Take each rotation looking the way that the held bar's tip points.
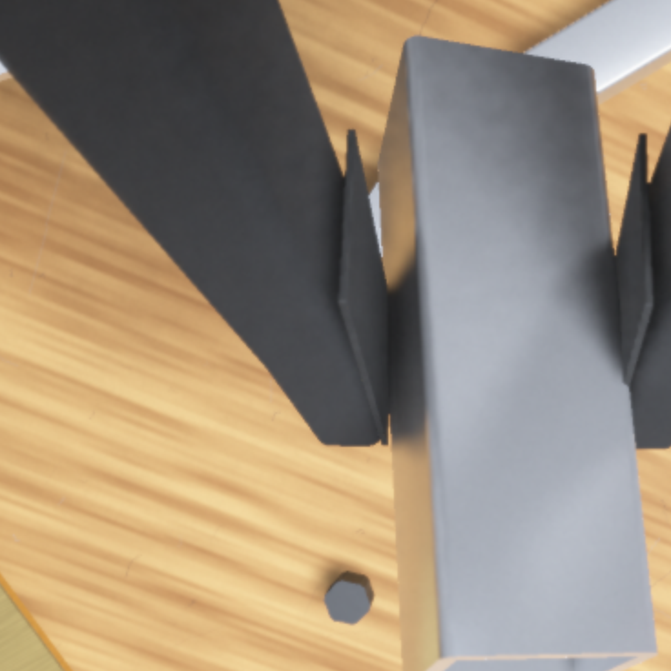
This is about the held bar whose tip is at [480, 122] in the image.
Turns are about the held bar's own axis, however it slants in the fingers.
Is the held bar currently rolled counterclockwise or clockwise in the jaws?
Clockwise
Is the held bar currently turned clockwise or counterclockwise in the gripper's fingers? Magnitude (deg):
Clockwise, 16°
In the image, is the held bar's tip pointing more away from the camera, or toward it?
Away
